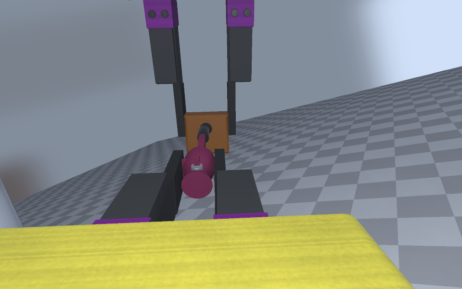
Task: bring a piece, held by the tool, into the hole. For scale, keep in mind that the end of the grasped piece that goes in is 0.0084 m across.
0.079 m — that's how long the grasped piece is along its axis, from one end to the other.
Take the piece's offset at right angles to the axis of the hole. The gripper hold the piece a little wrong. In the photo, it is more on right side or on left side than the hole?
Left side
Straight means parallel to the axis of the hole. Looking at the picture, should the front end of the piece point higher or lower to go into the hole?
lower
